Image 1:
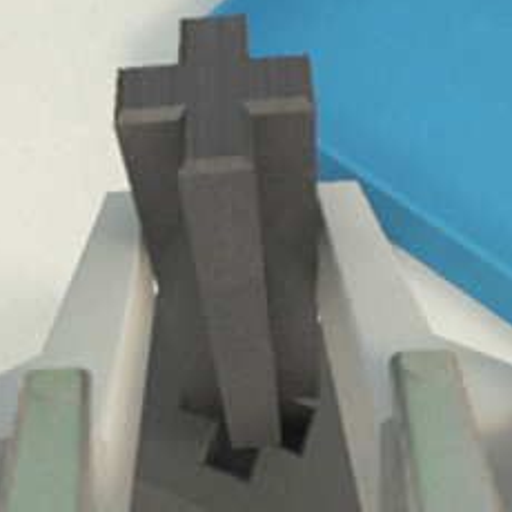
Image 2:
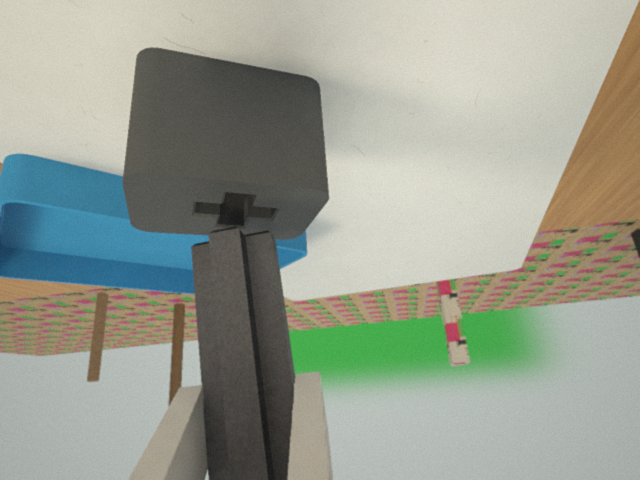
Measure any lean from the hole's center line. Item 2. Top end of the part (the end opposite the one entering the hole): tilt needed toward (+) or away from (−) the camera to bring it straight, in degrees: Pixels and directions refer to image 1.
2°
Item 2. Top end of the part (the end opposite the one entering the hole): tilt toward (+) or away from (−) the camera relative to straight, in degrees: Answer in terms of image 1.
-2°
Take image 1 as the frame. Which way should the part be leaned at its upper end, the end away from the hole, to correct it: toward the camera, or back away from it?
Toward the camera
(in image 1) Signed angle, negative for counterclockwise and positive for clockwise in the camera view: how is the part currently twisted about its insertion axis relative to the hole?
-23°
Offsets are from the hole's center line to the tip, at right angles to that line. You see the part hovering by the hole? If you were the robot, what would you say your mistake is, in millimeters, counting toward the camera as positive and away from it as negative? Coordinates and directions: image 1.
-2 mm
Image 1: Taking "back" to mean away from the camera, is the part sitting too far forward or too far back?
too far back
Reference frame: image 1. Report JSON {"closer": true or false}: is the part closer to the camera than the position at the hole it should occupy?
{"closer": false}
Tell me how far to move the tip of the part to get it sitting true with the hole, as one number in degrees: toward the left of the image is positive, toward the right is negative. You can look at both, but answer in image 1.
6°
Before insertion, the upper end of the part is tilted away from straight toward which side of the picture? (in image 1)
Left
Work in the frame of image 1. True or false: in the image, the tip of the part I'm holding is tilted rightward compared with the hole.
True
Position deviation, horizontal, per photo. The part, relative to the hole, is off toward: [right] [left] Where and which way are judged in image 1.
Right
